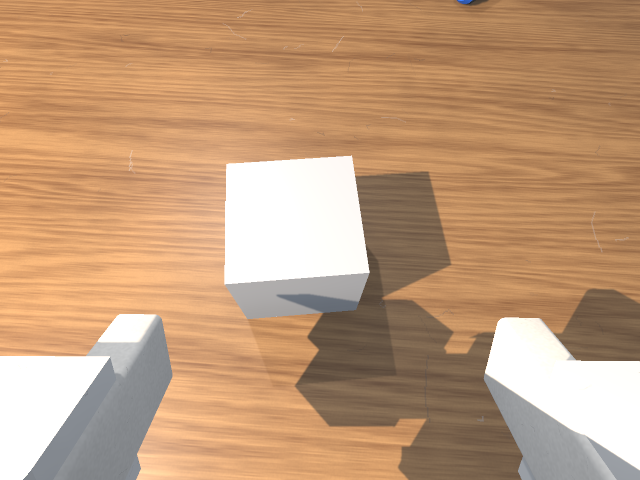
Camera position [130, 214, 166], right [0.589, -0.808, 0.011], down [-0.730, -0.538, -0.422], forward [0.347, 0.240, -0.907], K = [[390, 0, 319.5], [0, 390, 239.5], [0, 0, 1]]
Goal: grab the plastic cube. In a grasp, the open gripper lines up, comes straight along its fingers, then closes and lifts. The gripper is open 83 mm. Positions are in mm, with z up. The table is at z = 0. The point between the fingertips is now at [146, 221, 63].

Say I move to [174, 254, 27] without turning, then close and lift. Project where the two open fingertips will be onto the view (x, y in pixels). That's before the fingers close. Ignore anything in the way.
[190, 253] and [406, 255]

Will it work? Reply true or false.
true

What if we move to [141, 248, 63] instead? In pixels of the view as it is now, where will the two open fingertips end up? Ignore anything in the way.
[83, 304] and [391, 307]

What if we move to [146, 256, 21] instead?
[140, 311] and [361, 313]

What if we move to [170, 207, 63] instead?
[269, 308] and [576, 310]

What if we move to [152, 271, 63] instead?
[61, 227] and [344, 230]
